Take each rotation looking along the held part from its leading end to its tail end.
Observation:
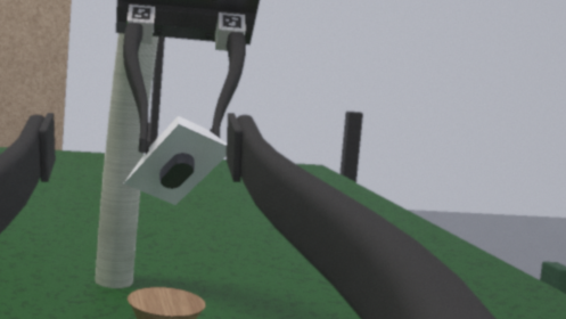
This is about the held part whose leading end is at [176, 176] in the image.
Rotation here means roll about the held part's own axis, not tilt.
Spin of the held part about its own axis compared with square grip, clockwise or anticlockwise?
Clockwise
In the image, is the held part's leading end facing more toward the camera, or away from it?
Toward
